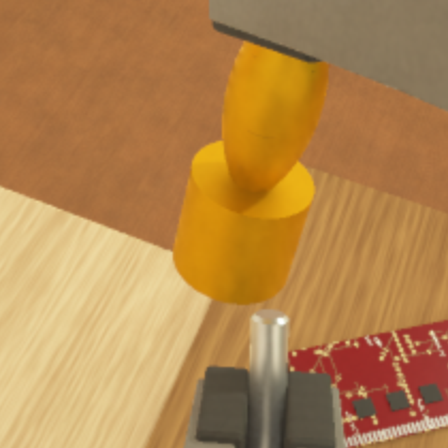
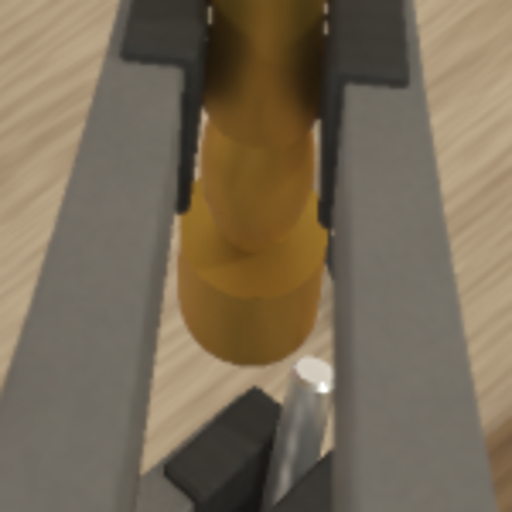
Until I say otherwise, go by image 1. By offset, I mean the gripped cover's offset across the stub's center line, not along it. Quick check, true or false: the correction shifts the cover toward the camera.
False
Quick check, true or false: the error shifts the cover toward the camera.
True
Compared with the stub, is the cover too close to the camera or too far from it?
Too close
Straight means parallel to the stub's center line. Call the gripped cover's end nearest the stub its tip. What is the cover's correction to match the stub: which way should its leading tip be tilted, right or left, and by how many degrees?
Right, 10 degrees
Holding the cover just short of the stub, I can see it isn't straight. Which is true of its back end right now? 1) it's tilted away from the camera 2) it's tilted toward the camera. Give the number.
2
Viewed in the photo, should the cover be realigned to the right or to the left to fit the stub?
Right
